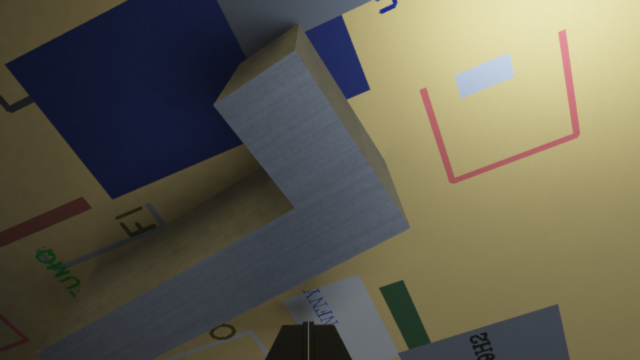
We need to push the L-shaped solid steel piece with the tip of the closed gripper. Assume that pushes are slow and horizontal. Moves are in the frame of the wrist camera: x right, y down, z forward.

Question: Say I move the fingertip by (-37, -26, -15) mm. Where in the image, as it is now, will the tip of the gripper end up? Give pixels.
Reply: (158, 258)

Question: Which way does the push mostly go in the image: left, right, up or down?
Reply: left

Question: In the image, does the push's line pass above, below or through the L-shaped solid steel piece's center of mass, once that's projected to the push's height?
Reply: Below it

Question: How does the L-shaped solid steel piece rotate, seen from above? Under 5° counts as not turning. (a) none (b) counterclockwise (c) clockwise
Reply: c
